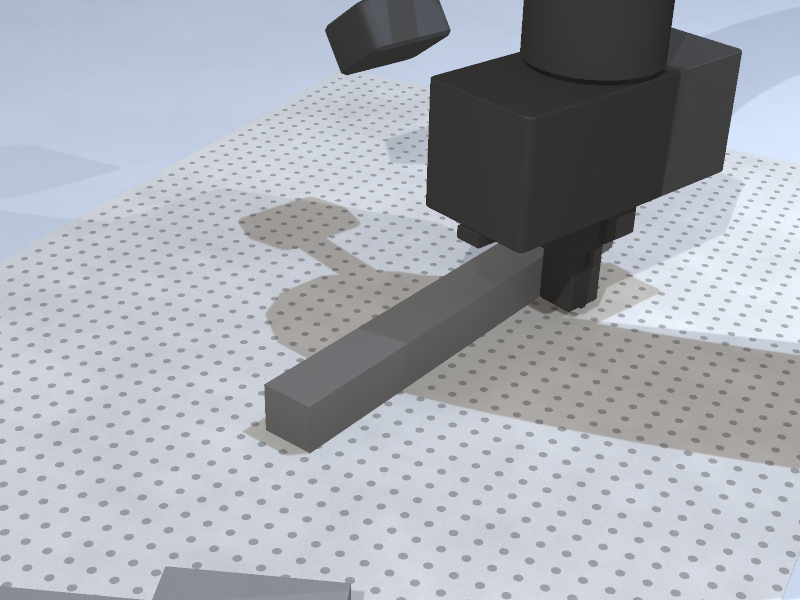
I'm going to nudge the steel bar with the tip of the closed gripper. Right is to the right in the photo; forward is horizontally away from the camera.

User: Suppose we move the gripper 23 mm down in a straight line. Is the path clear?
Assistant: No
